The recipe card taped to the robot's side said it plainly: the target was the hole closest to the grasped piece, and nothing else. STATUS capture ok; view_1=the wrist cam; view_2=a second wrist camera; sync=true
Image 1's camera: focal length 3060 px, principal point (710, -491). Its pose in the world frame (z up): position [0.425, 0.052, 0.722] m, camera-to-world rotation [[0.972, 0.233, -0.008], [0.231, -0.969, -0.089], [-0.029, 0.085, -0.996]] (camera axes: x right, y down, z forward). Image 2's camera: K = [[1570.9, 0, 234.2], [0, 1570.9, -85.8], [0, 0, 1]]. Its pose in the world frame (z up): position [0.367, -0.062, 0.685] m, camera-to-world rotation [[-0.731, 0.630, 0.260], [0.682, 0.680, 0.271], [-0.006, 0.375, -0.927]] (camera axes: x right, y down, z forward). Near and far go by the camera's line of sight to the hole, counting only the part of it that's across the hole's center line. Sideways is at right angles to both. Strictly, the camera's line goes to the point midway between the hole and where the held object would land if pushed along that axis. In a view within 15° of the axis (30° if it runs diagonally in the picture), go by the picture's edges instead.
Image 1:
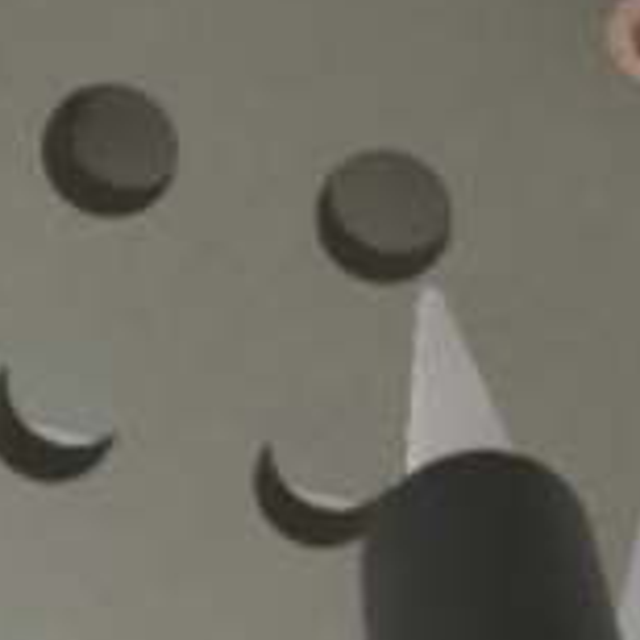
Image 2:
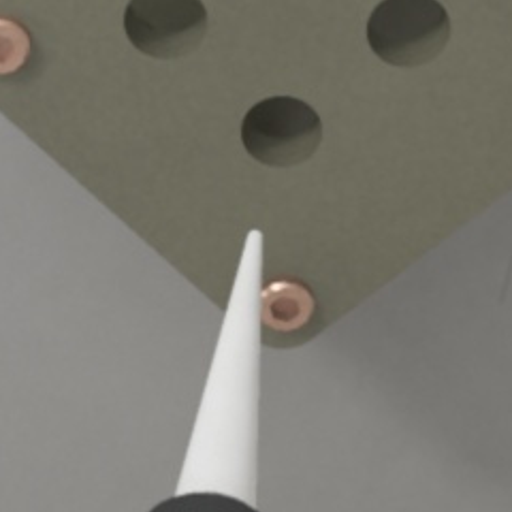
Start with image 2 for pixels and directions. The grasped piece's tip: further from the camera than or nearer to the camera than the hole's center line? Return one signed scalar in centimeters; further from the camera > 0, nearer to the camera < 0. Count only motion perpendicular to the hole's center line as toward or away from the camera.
0.3
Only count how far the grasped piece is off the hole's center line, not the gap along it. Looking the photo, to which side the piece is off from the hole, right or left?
Left
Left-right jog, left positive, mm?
-3 mm
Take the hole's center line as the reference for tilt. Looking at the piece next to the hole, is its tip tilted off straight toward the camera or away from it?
Its tip is tilted off toward the camera.
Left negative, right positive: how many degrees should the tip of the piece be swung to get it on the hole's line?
-6°
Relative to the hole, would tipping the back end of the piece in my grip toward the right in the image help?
Yes
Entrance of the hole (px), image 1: (384, 217)
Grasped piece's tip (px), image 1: (431, 299)
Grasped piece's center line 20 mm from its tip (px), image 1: (458, 452)
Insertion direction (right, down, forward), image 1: [0.03, -0.08, 1.00]
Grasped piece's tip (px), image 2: (255, 236)
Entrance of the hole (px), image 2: (281, 132)
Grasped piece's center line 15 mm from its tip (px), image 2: (236, 364)
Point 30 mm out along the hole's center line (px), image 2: (290, 329)
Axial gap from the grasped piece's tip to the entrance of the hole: 1.2 cm
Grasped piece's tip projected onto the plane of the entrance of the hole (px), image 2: (254, 162)
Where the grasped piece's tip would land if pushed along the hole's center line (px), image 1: (457, 222)
